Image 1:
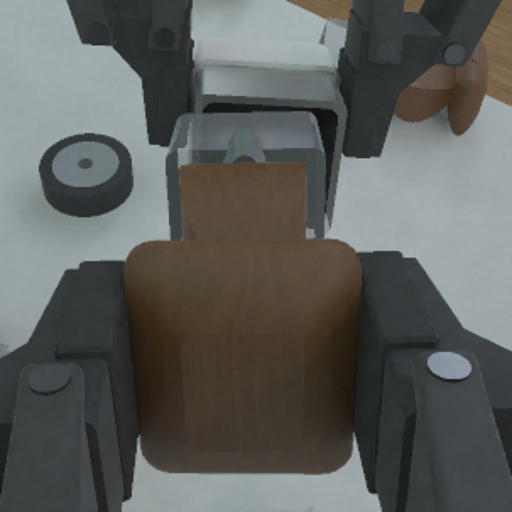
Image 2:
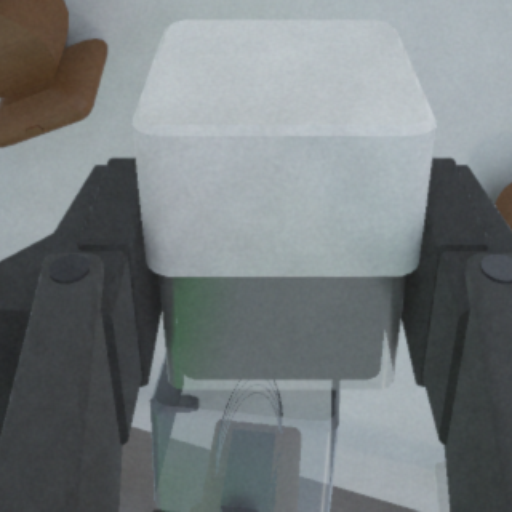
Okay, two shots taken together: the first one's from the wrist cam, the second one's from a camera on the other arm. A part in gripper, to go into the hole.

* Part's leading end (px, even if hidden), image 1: (247, 175)
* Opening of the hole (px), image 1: (265, 168)
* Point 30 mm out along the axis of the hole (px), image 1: (272, 229)
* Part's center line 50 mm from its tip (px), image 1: (245, 290)
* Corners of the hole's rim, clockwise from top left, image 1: (202, 101), (339, 109), (323, 229), (196, 222)
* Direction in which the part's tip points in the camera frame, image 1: [0.05, -0.41, 0.91]
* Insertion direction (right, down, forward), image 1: [0.02, -0.45, 0.89]
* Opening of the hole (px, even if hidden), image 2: (279, 307)
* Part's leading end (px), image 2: (253, 346)
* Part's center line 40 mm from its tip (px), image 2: (248, 499)
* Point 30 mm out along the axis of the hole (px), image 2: (278, 427)
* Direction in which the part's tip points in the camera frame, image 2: [0.03, -0.90, -0.43]
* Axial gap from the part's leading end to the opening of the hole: 7.6 mm
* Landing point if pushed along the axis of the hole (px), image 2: (252, 313)
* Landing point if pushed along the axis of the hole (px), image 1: (246, 161)
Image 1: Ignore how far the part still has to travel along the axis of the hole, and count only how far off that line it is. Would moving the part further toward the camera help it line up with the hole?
No
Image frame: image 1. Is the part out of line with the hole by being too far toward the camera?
Yes
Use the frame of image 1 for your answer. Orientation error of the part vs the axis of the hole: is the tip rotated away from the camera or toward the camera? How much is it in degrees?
Away, 2°
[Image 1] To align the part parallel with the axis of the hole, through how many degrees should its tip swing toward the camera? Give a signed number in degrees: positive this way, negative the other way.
2
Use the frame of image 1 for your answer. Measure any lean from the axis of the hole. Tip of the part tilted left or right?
Right
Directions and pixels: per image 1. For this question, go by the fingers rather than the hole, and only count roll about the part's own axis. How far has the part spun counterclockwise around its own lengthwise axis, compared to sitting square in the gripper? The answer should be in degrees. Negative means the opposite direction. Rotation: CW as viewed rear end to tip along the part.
0
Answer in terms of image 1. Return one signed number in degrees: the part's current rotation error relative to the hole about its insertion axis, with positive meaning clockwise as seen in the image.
-5
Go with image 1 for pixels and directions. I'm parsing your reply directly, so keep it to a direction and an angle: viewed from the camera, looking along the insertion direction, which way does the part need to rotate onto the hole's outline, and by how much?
clockwise 5°
